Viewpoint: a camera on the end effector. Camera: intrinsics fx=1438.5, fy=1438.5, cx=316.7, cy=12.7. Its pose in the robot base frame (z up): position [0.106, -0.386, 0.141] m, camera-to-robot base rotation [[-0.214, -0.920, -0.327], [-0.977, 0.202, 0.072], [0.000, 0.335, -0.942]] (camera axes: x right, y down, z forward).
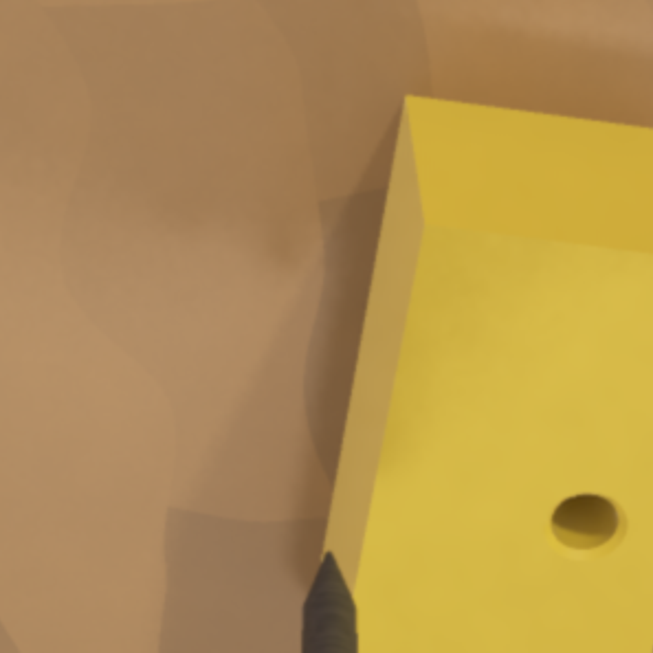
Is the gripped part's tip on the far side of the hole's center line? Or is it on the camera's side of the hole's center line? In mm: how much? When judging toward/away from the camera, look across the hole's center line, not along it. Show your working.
Tip at (329, 554), hole at (585, 527)
Gap along the axis ≈ 5.2 mm
Pushed straight in, it lands at (328, 516)
Its miss has a component of 41.1 px towards the camera
Scale that way ≈ 8.71 px/mm
Offset = 41.1 / 8.71 = 4.7 mm
Answer: camera's side, 4.7 mm

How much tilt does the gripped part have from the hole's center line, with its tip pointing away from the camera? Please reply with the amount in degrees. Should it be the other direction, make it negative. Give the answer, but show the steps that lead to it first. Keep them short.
If it were straight, the gripped part would be seen about 40° from end-on
It's seen about 40° from end-on
Its back end leans 40 - 40 = 0°
Answer: 0

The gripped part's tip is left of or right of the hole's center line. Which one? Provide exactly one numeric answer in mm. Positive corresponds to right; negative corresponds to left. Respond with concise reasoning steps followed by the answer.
Tip at (329, 554), hole at (585, 527)
Gap along the axis ≈ 5.2 mm
Pushed straight in, it lands at (328, 516)
Its miss has a component of 253.4 px left
Scale that way ≈ 10.61 px/mm
Offset = 253.4 / 10.61 = 23.9 mm
Answer: -23.9

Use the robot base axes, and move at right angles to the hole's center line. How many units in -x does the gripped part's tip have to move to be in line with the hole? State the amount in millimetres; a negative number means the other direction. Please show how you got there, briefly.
Move right ≈ 23.9 mm, along [-0.07, -1.00, 0.00]
Move away from the camera ≈ 4.7 mm, along [-1.00, 0.07, 0.00]
x: 23.9 × -0.07 + 4.7 × -1.0 = -6.4 mm
Answer: 6.4

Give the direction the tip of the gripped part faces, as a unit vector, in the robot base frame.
[0.00, 0.00, -1.00]

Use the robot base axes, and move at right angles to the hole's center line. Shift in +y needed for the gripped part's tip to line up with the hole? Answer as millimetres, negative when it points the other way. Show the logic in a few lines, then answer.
Move right ≈ 23.9 mm, along [-0.07, -1.00, 0.00]
Move away from the camera ≈ 4.7 mm, along [-1.00, 0.07, 0.00]
y: 23.9 × -1.0 + 4.7 × 0.07 = -23.6 mm
Answer: -23.6

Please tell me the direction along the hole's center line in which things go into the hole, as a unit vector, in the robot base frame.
[0.00, 0.00, -1.00]

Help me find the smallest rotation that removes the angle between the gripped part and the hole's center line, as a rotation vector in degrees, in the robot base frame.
[0, 0, 0]
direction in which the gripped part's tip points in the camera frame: [0.00, -0.34, 0.94]
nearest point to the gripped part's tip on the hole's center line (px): (595, 565)
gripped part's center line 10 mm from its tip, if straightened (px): (330, 635)
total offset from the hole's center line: 24.4 mm
